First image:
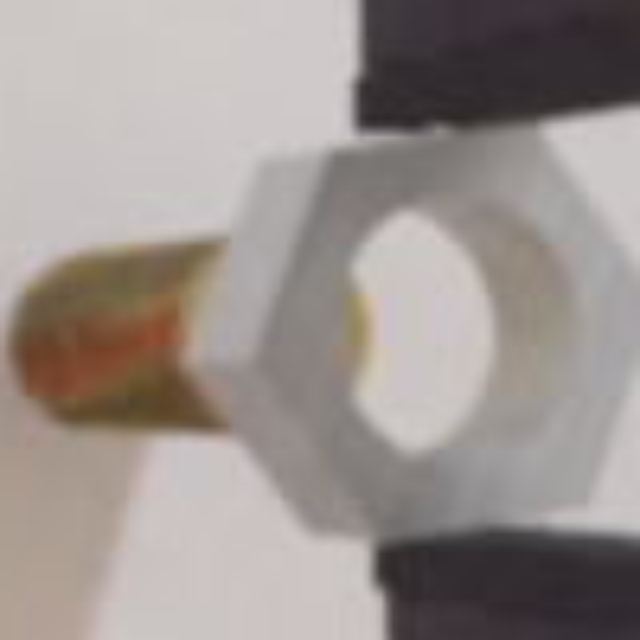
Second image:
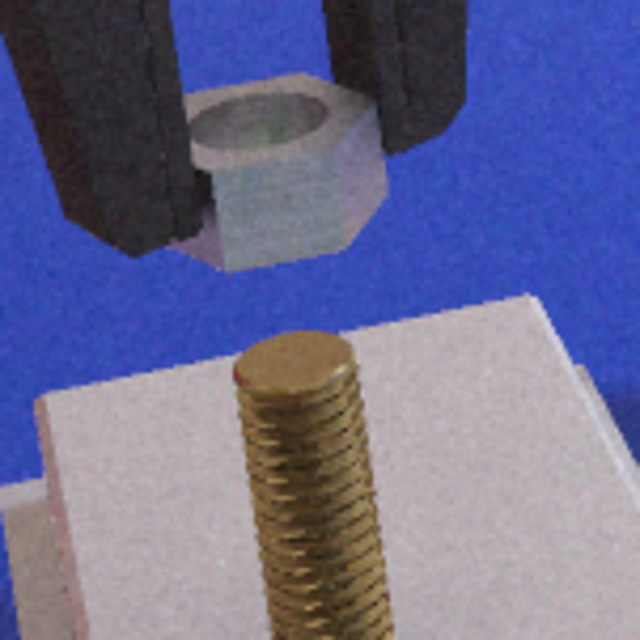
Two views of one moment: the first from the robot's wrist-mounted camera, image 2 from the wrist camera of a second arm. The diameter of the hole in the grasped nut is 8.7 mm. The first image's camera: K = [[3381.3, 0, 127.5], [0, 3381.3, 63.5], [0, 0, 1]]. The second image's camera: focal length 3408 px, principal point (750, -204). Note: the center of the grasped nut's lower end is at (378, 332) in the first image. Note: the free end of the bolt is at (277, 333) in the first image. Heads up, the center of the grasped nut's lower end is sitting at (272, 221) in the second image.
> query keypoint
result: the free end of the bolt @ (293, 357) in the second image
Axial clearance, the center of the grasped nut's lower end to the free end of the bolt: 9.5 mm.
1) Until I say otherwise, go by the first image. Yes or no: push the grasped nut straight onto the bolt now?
Yes. It's lined up and straight, so slide it straight on.

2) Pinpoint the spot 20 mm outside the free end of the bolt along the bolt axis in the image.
(511, 323)

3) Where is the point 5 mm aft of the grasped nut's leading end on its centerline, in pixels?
(438, 330)

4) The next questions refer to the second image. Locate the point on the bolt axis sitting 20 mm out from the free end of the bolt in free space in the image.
(251, 64)

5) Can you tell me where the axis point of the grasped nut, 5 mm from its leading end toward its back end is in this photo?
(261, 147)

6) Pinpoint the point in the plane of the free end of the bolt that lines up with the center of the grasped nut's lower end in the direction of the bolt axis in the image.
(291, 358)

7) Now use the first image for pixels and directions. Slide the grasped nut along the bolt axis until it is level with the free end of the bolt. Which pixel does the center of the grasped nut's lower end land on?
(276, 336)
